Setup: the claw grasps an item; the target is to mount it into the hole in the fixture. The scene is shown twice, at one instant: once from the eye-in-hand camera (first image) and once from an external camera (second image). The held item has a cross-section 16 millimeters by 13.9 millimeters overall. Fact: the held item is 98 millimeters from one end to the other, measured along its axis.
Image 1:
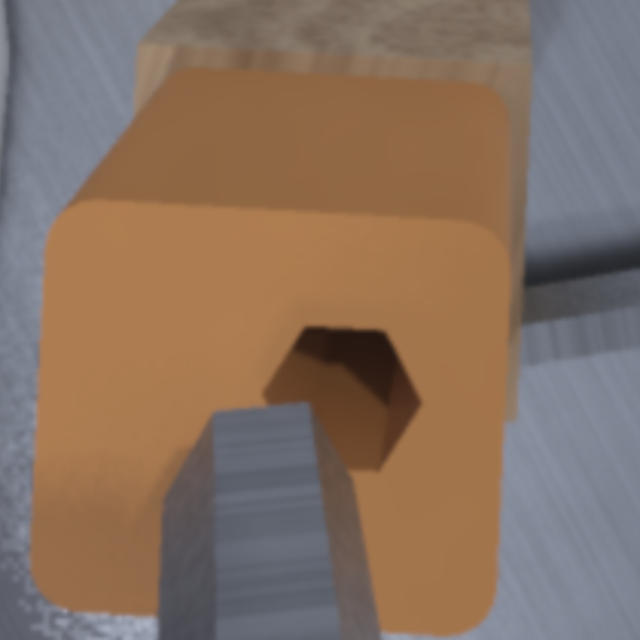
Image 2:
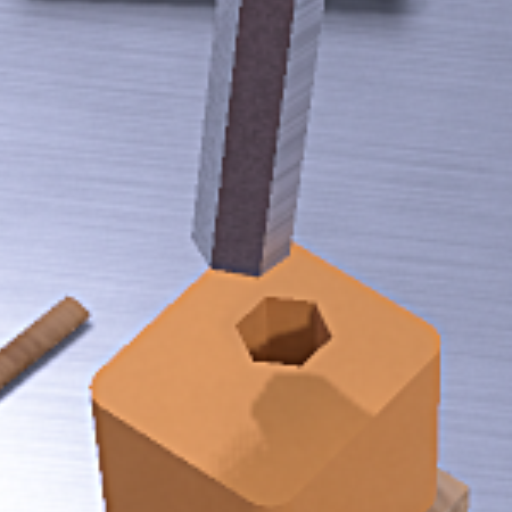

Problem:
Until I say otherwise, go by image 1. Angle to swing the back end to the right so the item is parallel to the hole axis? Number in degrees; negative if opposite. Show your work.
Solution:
Tip at (258, 481)
10 mm back along its center line: (264, 560)
If it were straight, that would be at (235, 562)
The difference has a component of 27.6 px to the right
At about 12.73 px/mm, that's 27.6 / 12.73 = 2.2 mm
Its back end leans asin(2.2 / 10) = 13° that way, so its tip points to the left
So: -13
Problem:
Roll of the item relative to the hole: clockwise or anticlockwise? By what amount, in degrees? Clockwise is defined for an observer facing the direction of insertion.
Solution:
anticlockwise, 1 deg
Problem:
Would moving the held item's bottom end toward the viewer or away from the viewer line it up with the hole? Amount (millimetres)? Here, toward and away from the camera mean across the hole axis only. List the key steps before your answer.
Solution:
Image 1: tip at (258, 481), hole at (342, 398)
Image 2: tip at (240, 252), hole at (283, 331)
Let g be the gap along the axis, d the offset away from image 1's camera, and s the offset to the right in image 1
s ≈ -5.6 mm
In image 1 it looks 7.3 mm out along the axis: 0.5 g + 0.86 d + 0.03 s = 7.3
In image 2 it looks 12.9 mm out along the axis: 0.64 g - 0.6 d + 0.47 s = 12.9
Solving: g = 21.0 mm, d = -3.5 mm
So: away, 3.5 mm
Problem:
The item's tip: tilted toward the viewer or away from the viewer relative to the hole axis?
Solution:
away
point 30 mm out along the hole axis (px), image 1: (294, 616)
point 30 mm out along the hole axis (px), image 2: (279, 209)
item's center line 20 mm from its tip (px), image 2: (252, 151)
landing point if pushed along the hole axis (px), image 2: (244, 335)
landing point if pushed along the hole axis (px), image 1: (297, 350)
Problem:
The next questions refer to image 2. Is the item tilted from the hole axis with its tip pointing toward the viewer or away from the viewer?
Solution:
toward
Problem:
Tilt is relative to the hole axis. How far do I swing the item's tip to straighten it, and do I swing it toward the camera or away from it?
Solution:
10°, away from the camera
